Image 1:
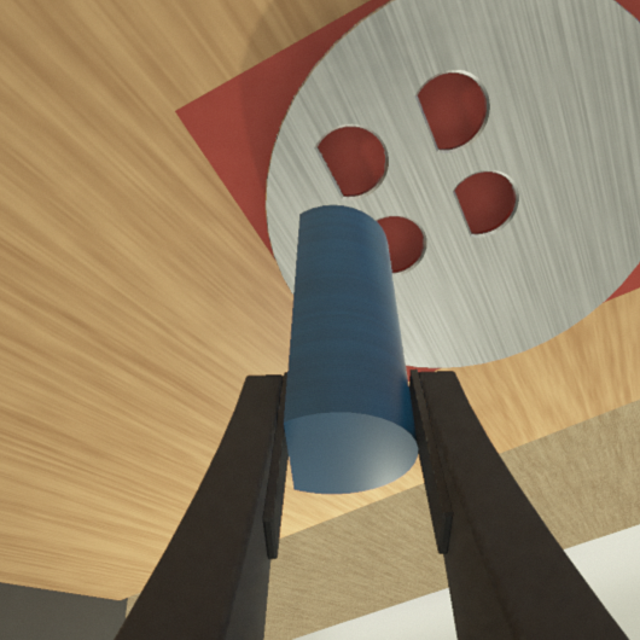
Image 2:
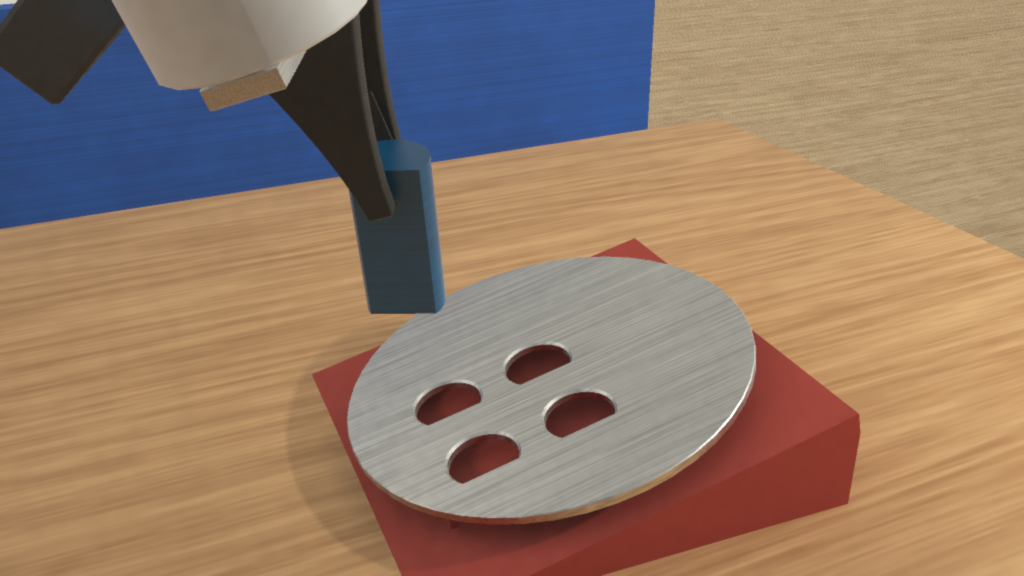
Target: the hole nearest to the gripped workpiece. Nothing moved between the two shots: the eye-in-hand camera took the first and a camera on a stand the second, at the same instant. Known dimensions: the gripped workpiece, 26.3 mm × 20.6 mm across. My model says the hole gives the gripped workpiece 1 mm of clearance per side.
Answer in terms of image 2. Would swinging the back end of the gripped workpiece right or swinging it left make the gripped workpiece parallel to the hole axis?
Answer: left
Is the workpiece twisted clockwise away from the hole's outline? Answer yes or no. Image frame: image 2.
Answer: Yes
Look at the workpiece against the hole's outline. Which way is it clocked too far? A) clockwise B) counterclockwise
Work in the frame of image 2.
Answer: A
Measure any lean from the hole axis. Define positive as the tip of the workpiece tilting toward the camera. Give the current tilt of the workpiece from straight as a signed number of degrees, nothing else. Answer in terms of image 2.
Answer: -5
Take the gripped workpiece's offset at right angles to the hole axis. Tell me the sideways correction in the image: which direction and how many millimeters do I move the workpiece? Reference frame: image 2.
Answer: Right, 8 mm
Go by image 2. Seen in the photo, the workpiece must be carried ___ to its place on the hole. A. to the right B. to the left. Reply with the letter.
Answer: A
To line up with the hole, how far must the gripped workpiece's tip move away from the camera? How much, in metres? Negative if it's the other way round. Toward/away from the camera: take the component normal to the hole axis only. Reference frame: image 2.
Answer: 0.008
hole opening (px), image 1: (350, 163)
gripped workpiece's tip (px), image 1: (333, 250)
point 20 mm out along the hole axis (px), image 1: (354, 182)
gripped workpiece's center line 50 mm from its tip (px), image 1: (335, 440)
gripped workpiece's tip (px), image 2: (406, 300)
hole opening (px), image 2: (482, 456)
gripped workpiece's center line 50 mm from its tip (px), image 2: (388, 167)
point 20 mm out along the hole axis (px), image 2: (469, 416)
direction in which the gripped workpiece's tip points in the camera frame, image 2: [0.05, 0.82, 0.57]
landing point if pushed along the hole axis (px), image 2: (466, 477)
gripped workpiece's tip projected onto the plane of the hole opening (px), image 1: (323, 150)
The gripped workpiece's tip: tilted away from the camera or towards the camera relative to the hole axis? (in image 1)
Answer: towards
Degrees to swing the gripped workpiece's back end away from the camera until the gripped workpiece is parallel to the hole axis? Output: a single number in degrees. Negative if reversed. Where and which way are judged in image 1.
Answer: -10
